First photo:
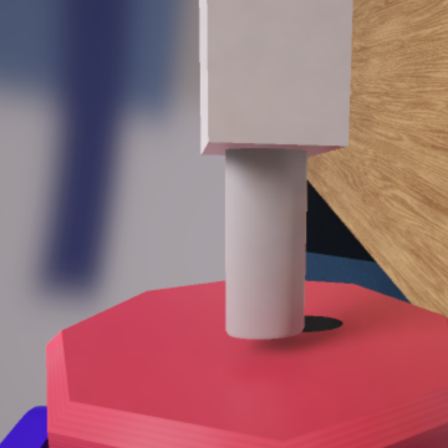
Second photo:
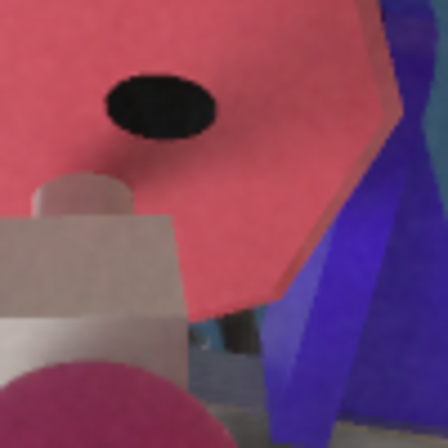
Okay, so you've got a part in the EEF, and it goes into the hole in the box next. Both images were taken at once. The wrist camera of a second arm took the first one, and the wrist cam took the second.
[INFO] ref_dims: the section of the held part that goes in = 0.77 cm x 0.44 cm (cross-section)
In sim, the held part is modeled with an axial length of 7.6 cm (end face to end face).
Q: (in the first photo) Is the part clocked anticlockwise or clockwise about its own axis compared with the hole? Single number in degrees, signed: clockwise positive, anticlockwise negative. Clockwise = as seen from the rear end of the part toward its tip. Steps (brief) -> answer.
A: Across its tip, its midline runs from (226, 333) to (302, 329)
Matched to the hole, that would run from (226, 332) to (303, 331)
So it's rolled about 7° anticlockwise
Answer: -7

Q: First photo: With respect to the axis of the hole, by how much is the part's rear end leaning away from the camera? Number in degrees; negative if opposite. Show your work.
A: If it were straight, the part would be seen about 69° from end-on
It's seen about 72° from end-on
Its rear end leans 72 - 69 = 3° further from the camera, so its tip points nearer to the camera
Answer: 3

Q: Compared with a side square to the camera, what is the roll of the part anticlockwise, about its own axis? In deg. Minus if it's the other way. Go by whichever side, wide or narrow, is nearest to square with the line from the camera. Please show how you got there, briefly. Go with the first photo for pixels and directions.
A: Across its tip, its midline runs from (226, 333) to (302, 329)
Square to the camera, that would run from (226, 331) to (304, 332)
So it's rolled about 12° anticlockwise
Answer: 12

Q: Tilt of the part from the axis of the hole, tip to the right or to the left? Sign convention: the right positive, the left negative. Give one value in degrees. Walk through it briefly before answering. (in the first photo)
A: Tip at (265, 331)
20 mm back along its center line: (267, 119)
If it were straight, that would be at (262, 118)
The difference has a component of 3.7 px to the right
At about 11.08 px/mm, that's 3.7 / 11.08 = 0.3 mm
Its rear end leans asin(0.3 / 20) = 1° that way, so its tip points to the left
Answer: -1

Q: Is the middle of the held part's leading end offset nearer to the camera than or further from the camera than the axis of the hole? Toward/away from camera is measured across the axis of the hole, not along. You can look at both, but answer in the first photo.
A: Nearer

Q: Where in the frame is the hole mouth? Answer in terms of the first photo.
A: (305, 323)

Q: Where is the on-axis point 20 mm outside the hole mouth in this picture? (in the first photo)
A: (306, 146)

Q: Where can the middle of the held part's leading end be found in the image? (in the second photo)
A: (83, 198)

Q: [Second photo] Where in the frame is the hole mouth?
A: (161, 107)

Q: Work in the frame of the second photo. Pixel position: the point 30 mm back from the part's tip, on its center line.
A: (87, 382)

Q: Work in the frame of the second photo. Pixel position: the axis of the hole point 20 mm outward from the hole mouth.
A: (169, 215)

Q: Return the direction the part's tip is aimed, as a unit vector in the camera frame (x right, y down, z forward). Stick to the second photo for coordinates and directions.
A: [-0.01, -0.35, 0.94]

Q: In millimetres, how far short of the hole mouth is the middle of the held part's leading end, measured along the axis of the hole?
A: 2.0 mm

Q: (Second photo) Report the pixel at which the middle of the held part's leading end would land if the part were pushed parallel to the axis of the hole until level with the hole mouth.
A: (84, 187)

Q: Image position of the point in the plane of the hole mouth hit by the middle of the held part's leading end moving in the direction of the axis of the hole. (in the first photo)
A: (265, 351)
